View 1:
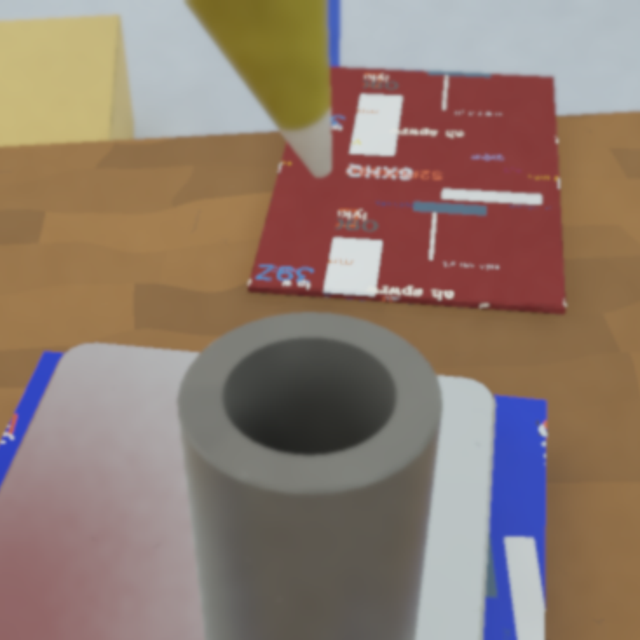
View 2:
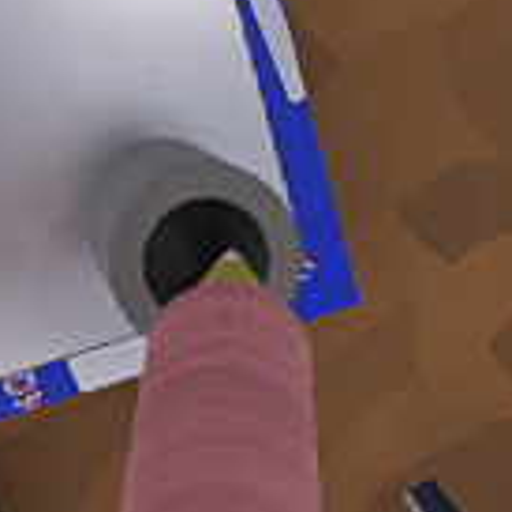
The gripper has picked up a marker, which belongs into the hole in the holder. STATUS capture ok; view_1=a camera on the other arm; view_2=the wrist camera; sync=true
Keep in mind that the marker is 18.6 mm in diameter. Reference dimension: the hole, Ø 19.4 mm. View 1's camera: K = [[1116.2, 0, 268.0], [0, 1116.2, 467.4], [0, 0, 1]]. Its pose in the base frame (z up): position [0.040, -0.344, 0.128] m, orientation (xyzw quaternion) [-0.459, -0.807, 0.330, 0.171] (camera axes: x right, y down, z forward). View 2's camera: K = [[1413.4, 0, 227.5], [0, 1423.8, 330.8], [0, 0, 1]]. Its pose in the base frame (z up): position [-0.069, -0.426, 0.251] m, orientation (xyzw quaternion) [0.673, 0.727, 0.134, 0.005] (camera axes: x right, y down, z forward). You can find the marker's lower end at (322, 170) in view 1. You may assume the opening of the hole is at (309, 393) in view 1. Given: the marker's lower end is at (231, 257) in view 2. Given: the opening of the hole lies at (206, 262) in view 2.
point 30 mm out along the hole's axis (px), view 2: (244, 298)
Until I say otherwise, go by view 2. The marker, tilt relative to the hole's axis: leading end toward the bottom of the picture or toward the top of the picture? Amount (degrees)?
13.8° up
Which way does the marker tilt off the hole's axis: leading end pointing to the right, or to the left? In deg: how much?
10.9° right
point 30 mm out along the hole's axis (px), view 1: (308, 151)
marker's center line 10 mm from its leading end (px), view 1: (293, 86)
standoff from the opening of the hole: 2.52 cm
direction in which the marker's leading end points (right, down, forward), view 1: [0.30, 0.56, 0.77]
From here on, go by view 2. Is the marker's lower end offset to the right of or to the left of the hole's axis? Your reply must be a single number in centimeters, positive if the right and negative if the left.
-0.07
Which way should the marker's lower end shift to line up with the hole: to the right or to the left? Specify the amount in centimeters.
0.07 cm right
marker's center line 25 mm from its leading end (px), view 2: (228, 340)
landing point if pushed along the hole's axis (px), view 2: (202, 231)
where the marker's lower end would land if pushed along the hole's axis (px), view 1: (320, 366)
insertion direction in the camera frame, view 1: [0.03, 0.69, 0.72]
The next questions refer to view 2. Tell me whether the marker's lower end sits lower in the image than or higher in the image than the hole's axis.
higher
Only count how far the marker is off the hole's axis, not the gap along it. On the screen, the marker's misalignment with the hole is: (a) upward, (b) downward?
(a) upward
